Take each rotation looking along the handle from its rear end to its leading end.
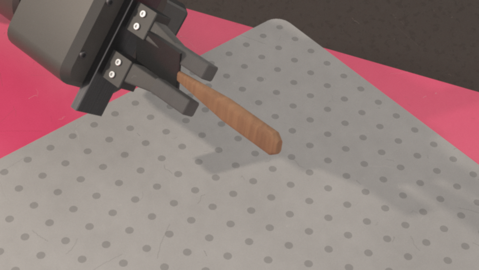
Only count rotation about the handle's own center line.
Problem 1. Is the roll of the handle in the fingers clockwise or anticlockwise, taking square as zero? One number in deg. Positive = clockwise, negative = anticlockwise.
31
